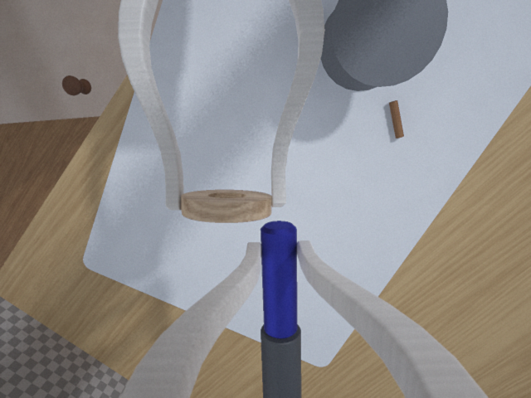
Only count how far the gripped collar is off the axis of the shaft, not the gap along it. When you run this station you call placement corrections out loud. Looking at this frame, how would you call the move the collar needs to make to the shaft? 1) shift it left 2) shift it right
2
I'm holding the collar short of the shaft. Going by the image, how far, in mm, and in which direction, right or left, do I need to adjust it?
27 mm, right
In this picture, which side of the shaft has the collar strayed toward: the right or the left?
It has strayed toward the left.
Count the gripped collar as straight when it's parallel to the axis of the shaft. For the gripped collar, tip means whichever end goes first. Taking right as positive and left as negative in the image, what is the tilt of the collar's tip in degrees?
-3°
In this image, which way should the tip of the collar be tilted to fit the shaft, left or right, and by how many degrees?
Right, 3 degrees
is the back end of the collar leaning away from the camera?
yes
